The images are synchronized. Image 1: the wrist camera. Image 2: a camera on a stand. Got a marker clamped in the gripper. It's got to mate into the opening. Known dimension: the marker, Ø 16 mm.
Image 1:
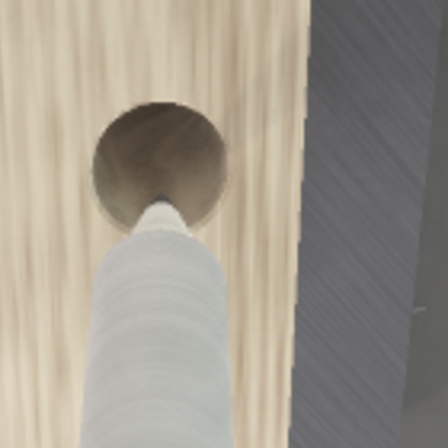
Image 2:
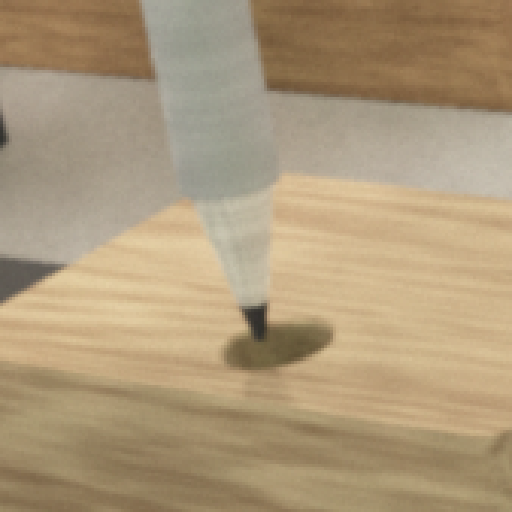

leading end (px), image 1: x=161, y=199
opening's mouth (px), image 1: x=160, y=172
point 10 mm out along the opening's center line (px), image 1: x=164, y=205
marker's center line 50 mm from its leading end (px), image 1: x=157, y=396
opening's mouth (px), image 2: x=277, y=343
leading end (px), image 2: x=260, y=340
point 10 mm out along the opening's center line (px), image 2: x=264, y=284
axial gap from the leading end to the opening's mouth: 0.2 mm
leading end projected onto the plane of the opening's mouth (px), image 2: x=260, y=341
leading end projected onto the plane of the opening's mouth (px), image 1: x=161, y=198
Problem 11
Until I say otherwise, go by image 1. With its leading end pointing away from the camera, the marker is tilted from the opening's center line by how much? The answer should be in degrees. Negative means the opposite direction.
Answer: 1
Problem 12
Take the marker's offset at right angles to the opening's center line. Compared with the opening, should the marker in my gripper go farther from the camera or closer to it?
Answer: It should go closer to the camera.
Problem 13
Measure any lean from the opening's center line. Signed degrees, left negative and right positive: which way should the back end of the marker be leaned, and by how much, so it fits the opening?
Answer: +3°
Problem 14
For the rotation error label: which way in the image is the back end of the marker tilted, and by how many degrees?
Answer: Left, 3°
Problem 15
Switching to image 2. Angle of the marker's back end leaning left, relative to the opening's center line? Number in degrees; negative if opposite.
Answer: -2
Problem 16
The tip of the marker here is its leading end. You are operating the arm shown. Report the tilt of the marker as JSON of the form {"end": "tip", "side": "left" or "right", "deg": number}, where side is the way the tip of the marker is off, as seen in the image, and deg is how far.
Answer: {"end": "tip", "side": "left", "deg": 2}
